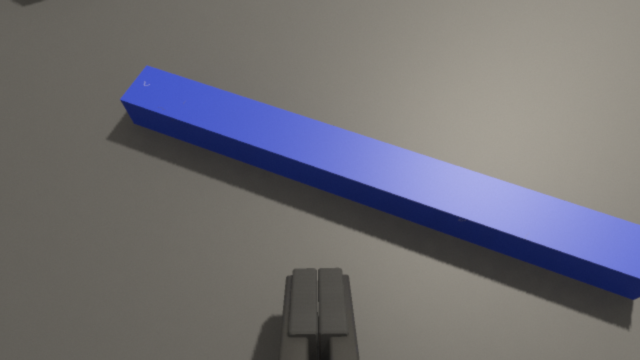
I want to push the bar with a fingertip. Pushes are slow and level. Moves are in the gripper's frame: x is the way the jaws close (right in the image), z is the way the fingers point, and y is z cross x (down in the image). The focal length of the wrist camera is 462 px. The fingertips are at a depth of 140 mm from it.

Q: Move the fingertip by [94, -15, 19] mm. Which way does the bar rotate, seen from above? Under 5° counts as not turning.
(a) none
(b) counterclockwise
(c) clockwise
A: b

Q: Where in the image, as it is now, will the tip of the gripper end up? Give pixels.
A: [599, 216]
